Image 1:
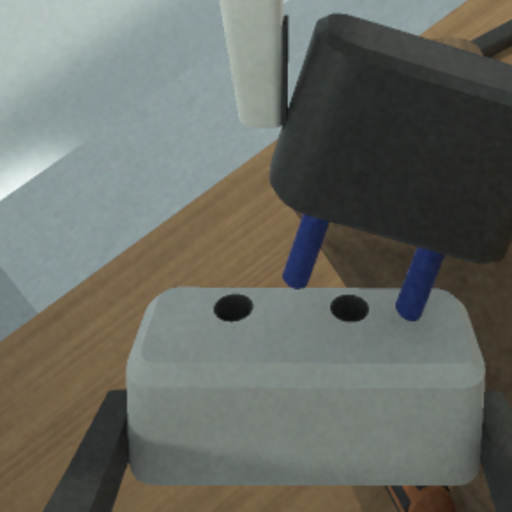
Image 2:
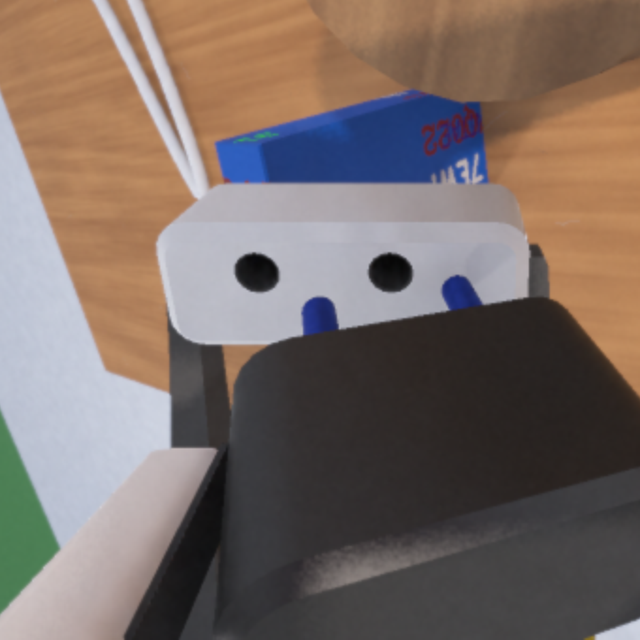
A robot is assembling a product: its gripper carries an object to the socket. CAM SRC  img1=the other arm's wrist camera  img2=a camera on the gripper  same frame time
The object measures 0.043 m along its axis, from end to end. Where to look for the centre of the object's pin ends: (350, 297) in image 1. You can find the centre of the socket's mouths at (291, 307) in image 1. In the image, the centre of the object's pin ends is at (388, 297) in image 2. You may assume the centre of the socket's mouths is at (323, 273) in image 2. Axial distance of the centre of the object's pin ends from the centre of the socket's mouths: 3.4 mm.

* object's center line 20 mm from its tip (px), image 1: (391, 188)
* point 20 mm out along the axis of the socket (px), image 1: (292, 193)
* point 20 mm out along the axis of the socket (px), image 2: (283, 361)
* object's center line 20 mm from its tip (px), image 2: (423, 396)
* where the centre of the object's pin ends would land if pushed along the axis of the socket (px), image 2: (391, 284)
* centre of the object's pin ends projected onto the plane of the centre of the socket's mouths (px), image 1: (350, 316)
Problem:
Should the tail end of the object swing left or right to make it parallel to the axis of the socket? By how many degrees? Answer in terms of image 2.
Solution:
left, 17 degrees
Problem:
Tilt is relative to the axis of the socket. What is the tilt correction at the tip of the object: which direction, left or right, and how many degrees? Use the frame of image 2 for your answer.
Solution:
Right, 17°
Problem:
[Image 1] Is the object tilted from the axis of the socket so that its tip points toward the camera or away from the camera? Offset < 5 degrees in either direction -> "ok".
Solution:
ok
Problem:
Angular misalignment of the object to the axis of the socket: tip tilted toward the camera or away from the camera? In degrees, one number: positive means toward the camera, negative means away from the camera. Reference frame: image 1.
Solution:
-2
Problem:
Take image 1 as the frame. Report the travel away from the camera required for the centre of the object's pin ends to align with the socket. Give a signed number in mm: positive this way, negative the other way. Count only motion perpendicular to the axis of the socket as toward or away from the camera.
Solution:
+1.7
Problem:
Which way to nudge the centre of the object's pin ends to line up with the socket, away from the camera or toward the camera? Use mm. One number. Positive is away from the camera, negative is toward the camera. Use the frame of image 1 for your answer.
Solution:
+1.7
